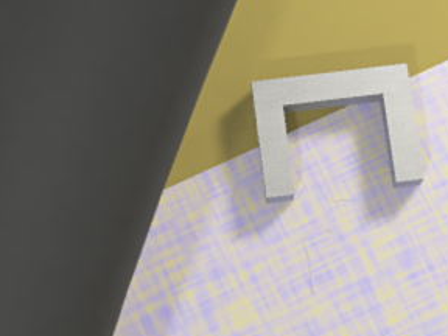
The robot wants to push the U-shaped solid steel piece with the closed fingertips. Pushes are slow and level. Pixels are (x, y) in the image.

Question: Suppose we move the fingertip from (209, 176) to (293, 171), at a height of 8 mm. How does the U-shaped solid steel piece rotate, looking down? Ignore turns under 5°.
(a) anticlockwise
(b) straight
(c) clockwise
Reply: a
